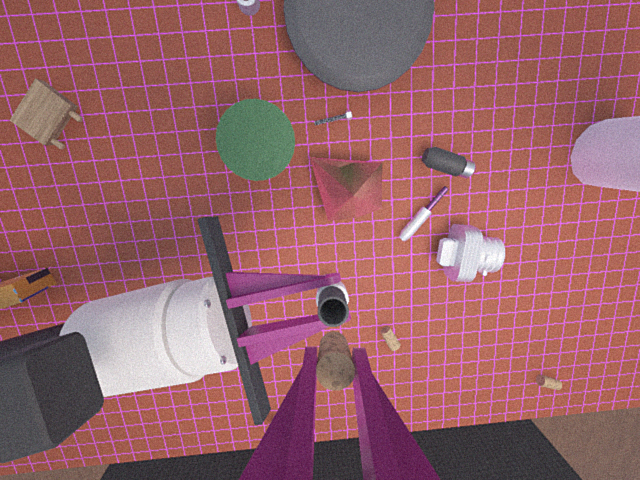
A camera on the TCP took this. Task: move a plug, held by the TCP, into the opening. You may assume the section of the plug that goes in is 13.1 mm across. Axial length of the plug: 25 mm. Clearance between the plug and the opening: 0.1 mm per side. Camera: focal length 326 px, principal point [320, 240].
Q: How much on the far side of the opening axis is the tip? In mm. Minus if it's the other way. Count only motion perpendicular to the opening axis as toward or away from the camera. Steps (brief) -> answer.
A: Tip at [333, 345], opening at [333, 311]
Gap along the axis ≈ 24.9 mm
Pushed straight in, it lands at [332, 326]
Its miss has a component of 14.9 px to the far side
Scale that way ≈ 1.94 px/mm
Offset = 14.9 / 1.94 = 7.7 mm
So: 7.7
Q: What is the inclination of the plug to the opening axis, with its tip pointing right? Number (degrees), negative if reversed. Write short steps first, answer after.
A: Tip at [333, 345]
20 mm back along its center line: [335, 365]
If it were straight, that would be at [335, 365]
The difference has a component of 0.0 px right
At about 2.69 px/mm, that's 0.0 / 2.69 = 0.0 mm
Its back end leans asin(0.0 / 20) = 0° that way
So: 0
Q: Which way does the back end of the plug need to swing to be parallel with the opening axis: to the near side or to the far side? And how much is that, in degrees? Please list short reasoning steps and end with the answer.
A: If it were straight, the plug would be seen about 21° from end-on
It's seen about 21° from end-on
Its back end leans 21 - 21 = 0°
So: 0°
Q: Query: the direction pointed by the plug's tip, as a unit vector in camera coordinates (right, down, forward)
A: [0.02, -0.05, 1.00]
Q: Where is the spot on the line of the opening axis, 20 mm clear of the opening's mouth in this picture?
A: [334, 323]
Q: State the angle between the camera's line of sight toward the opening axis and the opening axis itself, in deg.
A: 15°
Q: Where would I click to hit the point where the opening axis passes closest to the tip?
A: [334, 327]
